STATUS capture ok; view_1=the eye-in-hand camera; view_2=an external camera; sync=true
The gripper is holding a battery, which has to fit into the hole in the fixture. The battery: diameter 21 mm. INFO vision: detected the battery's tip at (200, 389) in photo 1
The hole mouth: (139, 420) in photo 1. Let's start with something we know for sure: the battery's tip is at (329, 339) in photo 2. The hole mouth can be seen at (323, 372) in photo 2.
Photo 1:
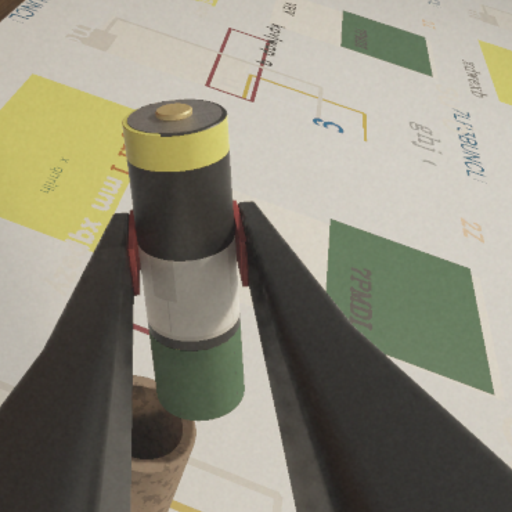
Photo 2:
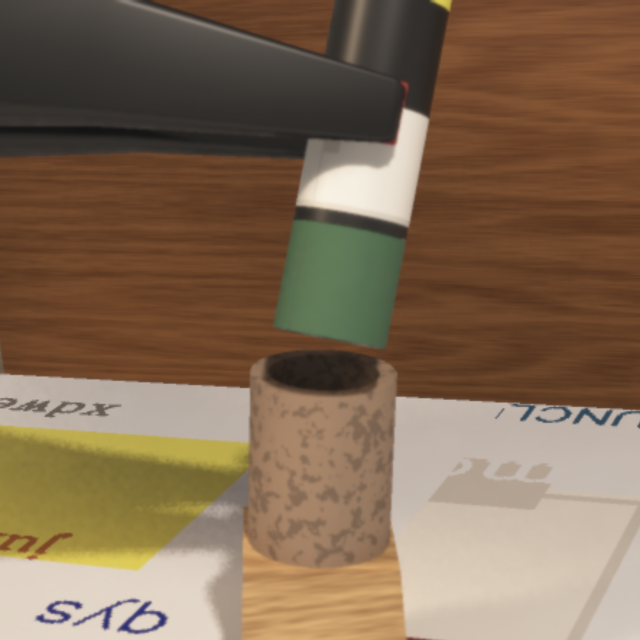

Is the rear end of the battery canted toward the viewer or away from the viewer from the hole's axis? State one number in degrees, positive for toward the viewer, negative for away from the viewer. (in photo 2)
-18

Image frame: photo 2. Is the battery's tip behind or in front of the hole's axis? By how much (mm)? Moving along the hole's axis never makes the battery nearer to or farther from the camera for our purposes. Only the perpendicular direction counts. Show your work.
Photo 2: tip at (329, 339), hole at (323, 372)
Photo 1: tip at (200, 389), hole at (139, 420)
Let g be the gap along the axis, d the offset away from photo 2's camera, and s the offset to the right in photo 2
s ≈ 0.8 mm
In photo 2 it looks 6.0 mm out along the axis: 0.95 g + 0.32 d = 6.0
In photo 1 it looks 11.5 mm across the axis (right is positive): -0.92 d - 0.38 s = 11.5
Solving: g = 10.6 mm, d = -12.8 mm
Answer: in front, 12.8 mm

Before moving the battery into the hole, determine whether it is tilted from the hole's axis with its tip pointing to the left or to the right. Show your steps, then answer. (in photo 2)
Tip at (329, 339)
50 mm back along its center line: (380, 69)
If it were straight, that would be at (337, 64)
The difference has a component of 44.0 px to the right
At about 5.62 px/mm, that's 44.0 / 5.62 = 7.8 mm
Its rear end leans asin(7.8 / 50) = 9° that way, so its tip points to the left
Answer: left
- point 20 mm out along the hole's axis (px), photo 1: (158, 362)
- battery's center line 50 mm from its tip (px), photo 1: (182, 204)
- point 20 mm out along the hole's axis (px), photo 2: (326, 271)
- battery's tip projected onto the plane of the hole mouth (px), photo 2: (327, 394)
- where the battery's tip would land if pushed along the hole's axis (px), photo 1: (189, 419)

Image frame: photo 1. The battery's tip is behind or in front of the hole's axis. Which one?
behind

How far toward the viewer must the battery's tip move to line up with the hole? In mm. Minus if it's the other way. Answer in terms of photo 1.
6.2

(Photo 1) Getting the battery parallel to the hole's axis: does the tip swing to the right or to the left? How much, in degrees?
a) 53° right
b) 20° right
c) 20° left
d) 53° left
c

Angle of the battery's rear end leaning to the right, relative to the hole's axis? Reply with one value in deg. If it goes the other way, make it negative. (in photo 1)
-20
